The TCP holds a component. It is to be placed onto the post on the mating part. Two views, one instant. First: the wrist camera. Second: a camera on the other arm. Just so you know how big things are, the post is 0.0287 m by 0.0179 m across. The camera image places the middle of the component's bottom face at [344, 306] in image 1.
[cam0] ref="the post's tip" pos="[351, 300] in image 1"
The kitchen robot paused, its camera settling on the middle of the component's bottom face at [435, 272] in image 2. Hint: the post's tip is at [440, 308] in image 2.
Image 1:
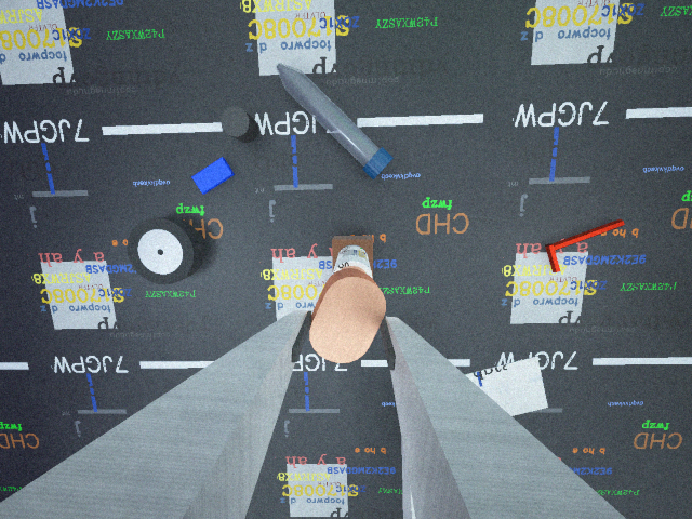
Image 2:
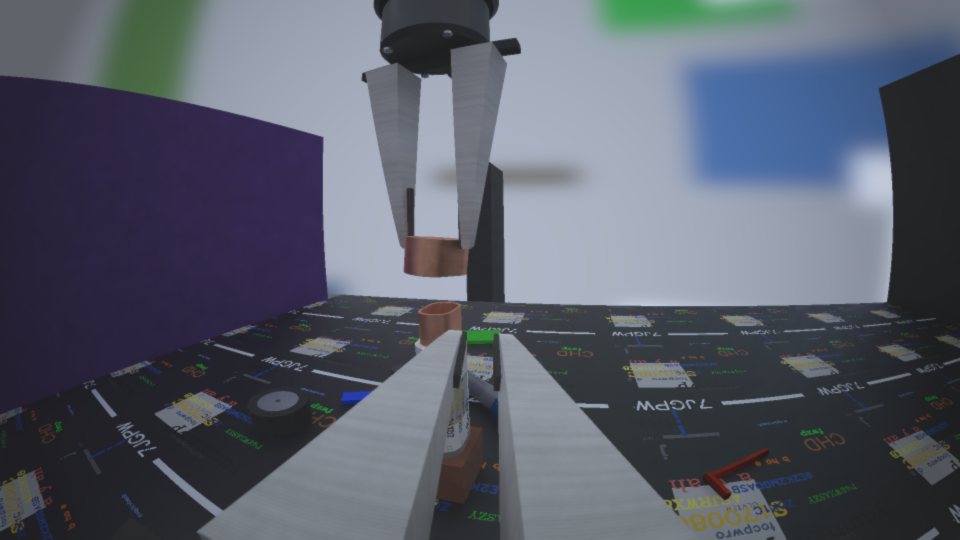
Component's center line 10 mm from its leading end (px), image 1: [346, 313]
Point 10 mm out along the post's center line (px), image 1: [351, 307]
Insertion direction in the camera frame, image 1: [0.03, -0.18, 0.98]
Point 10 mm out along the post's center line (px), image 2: [439, 289]
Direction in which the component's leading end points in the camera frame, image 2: [-0.08, 0.99, 0.12]
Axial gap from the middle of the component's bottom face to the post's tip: 18.0 mm
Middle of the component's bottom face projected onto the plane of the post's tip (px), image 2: [437, 306]
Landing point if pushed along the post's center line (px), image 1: [346, 294]
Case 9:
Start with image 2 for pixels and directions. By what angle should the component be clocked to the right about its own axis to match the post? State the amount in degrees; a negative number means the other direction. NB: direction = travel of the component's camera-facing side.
26
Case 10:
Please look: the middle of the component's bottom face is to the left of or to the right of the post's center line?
Left
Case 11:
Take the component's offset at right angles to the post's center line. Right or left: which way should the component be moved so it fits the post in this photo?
right
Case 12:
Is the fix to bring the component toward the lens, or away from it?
Toward the lens, 4.0 mm.
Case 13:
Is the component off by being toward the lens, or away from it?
Away from the lens, 4.0 mm.
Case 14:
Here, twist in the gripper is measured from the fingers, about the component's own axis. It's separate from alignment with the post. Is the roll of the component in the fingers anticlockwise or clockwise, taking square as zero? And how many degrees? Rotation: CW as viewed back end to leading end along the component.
Clockwise, 21°
